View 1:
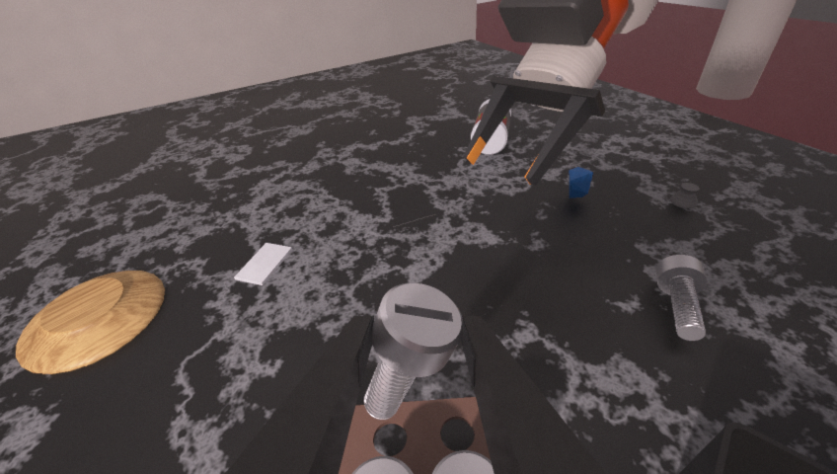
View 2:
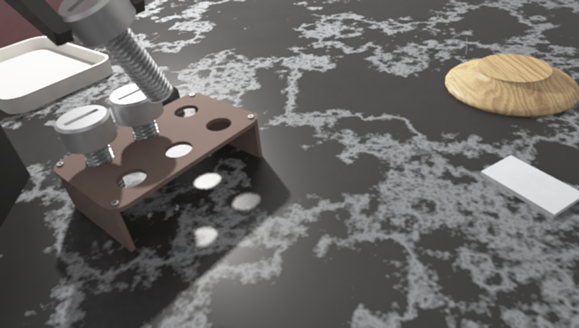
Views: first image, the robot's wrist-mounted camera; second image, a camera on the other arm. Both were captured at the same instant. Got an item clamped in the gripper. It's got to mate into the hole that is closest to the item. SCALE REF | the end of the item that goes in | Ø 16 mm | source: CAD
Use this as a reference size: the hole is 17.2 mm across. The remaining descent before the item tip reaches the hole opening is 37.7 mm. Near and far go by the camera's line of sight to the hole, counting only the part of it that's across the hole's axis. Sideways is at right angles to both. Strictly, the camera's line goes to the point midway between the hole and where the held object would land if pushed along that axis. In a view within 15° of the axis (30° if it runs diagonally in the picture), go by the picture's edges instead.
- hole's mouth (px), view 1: (390, 438)
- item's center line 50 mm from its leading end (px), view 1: (413, 334)
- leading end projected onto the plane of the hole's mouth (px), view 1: (390, 439)
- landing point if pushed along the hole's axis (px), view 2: (177, 148)
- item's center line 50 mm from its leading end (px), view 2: (103, 20)
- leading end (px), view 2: (160, 94)
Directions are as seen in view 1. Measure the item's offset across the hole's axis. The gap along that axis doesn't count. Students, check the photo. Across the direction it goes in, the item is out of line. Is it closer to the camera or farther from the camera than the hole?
Closer
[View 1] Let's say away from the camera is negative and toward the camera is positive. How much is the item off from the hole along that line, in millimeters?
+1 mm
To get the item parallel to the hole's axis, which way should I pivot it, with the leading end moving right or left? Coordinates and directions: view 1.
right
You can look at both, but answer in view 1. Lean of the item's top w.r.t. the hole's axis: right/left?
right
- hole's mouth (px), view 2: (178, 149)
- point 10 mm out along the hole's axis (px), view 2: (174, 135)
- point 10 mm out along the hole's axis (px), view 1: (387, 429)
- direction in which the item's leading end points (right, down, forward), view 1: [-0.29, 0.75, 0.59]
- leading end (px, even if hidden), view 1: (381, 402)
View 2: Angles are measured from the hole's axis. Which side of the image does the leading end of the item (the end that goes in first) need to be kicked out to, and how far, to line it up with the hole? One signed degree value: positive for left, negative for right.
18°
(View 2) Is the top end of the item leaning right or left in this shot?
Left.
